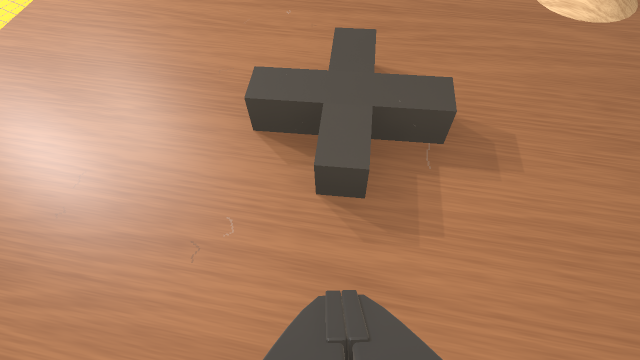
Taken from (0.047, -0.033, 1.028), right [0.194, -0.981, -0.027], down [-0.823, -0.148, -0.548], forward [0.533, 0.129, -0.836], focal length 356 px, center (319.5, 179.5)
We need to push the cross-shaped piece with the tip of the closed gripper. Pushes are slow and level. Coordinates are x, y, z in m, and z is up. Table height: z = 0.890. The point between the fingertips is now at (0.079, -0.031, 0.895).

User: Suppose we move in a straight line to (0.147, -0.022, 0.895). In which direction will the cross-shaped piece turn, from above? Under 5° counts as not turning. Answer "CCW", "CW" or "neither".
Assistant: neither

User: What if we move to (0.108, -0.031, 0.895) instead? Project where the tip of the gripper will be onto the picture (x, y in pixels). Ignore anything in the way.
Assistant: (353, 235)

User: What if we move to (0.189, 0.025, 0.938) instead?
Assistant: (260, 8)

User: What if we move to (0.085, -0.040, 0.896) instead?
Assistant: (368, 293)
